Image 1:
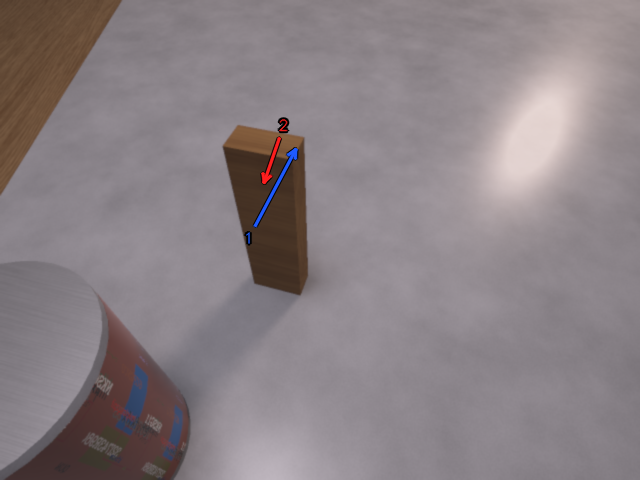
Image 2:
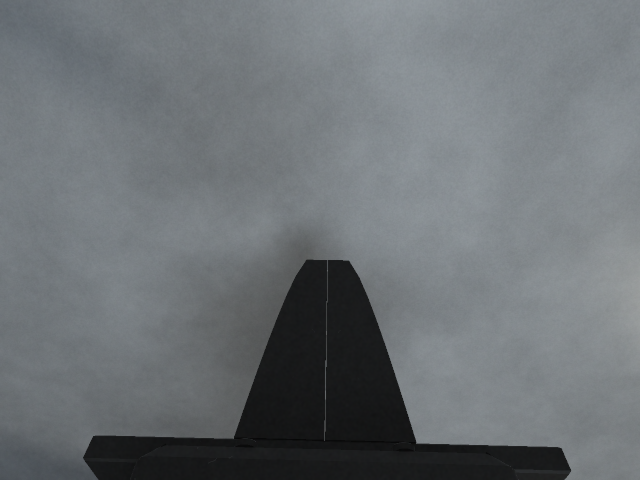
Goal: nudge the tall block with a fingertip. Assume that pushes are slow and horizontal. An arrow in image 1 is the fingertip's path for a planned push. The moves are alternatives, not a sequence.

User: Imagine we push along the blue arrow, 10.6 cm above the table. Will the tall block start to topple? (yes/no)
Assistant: yes

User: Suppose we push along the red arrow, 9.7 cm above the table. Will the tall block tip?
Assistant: Yes
